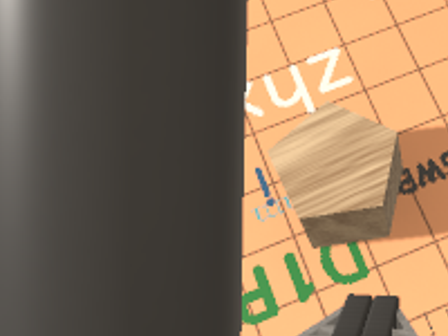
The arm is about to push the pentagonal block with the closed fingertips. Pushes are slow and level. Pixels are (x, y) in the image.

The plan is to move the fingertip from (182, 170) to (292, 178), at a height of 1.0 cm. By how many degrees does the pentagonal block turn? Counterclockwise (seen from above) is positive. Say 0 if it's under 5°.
0
